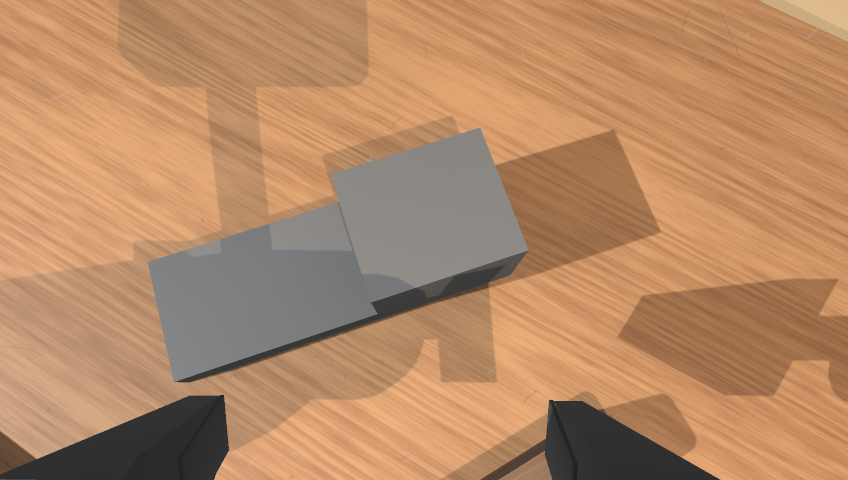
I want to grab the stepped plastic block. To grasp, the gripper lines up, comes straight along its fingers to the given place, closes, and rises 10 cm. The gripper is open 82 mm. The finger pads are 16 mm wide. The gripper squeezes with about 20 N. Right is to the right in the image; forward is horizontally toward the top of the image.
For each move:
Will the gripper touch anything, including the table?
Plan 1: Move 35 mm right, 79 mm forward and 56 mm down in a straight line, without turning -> Yes
